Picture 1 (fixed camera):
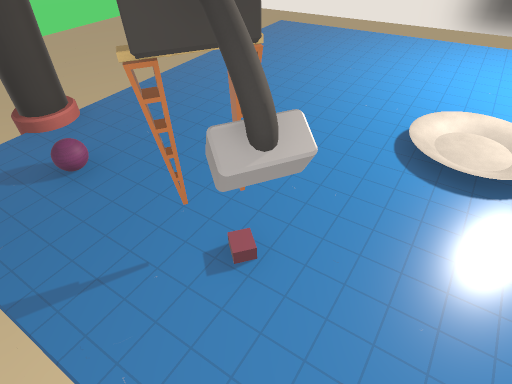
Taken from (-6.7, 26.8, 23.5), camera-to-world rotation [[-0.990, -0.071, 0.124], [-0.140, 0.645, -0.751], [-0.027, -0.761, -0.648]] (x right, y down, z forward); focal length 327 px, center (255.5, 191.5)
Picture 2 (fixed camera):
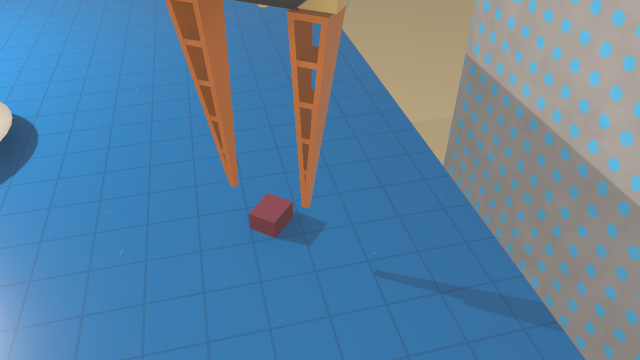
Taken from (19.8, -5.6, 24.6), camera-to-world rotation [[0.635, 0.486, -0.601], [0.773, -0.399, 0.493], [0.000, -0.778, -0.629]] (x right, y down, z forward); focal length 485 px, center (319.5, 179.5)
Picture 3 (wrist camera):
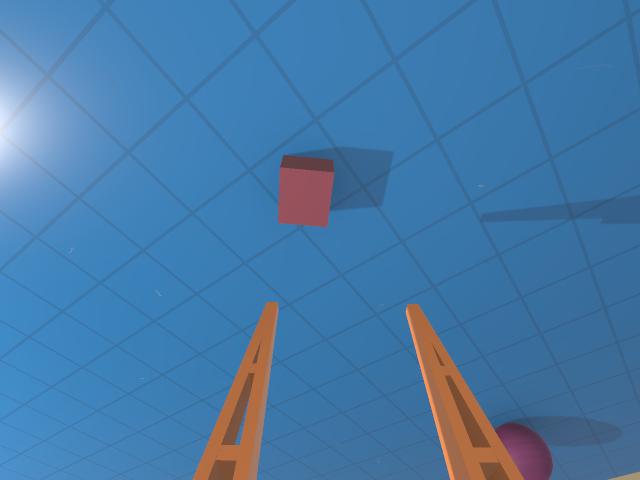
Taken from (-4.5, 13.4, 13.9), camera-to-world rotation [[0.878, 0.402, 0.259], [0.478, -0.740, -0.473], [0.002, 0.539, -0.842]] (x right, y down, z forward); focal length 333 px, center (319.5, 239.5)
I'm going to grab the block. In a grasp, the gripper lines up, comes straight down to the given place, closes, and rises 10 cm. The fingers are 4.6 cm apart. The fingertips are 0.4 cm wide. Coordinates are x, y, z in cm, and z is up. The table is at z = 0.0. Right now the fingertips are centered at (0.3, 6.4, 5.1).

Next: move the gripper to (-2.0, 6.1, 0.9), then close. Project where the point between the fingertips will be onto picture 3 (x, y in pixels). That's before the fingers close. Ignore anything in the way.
(288, 228)

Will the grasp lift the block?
No.
